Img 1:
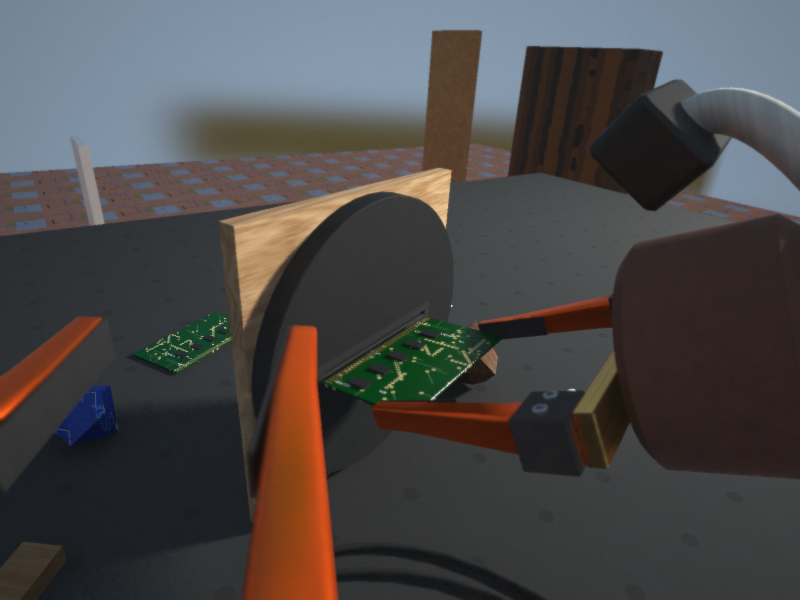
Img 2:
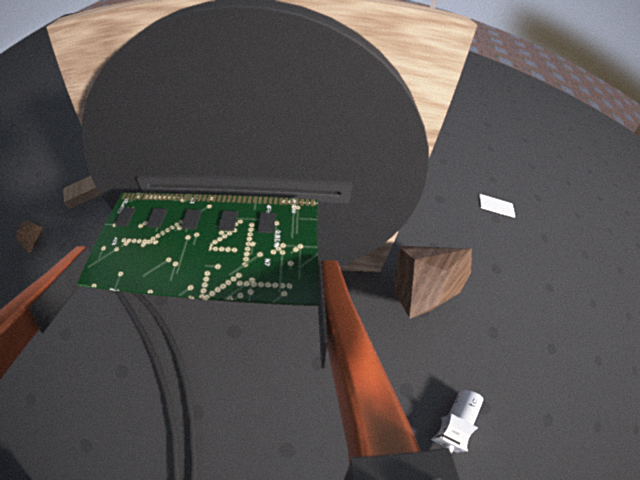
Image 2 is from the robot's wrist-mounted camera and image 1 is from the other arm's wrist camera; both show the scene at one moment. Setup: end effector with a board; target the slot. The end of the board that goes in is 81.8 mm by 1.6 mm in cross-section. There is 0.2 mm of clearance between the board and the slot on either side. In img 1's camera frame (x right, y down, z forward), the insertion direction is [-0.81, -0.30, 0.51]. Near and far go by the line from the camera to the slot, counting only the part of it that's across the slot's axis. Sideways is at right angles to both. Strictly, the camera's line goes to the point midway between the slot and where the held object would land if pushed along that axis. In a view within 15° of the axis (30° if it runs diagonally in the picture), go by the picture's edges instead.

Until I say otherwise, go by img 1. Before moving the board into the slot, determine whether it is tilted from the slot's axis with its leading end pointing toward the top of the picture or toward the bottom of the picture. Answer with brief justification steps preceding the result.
Leading end at x=380, y=346
30 mm back along its center line: x=432, y=363
If it were straight, that would be at x=431, y=369
The difference has a component of 5.7 px toward the top of the picture
At about 2.19 px/mm, that's 5.7 / 2.19 = 2.6 mm
Its back end leans asin(2.6 / 30) = 5° that way, so its leading end points toward the bottom of the picture
=> Down
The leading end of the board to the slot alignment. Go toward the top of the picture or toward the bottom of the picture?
Up
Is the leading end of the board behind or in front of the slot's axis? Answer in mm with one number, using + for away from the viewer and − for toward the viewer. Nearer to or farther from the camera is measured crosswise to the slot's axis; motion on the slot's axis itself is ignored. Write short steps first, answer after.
Img 1: leading end at x=380, y=346, slot at x=380, y=339
Img 2: leading end at x=213, y=196, slot at x=239, y=188
Let g be the gap along the axis, d the offset away from img 1's camera, and s the offset downward in img 1
s ≈ 3.4 mm
In img 1 it looks 1.3 mm out along the axis: 0.86 g + 0.52 d = 1.3
In img 2 it looks -9.7 mm across the axis (right is positive): 0.93 d - 0.38 s = -9.7
Solving: g = 7.0 mm, d = -9.0 mm
=> -9.0
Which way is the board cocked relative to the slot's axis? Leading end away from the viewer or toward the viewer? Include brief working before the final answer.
If it were straight, the board would be seen about 59° from end-on
It's seen about 56° from end-on
Its back end leans 59 - 56 = 3° toward the viewer, so its leading end points away from the viewer
=> Away
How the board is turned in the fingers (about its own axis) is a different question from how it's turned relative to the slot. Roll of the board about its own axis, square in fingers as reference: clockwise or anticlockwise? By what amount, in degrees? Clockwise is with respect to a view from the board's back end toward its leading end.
0 degrees
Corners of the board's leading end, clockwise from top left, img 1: x=325, y=380, x=423, y=317, x=423, y=320, x=325, y=383
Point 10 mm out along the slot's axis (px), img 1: x=395, y=346
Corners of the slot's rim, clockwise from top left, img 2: x=150, y=184, x=337, y=192, x=336, y=195, x=152, y=188
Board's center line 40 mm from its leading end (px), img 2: x=188, y=280
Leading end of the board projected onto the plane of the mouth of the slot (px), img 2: x=216, y=183
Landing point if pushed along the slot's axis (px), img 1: x=369, y=342
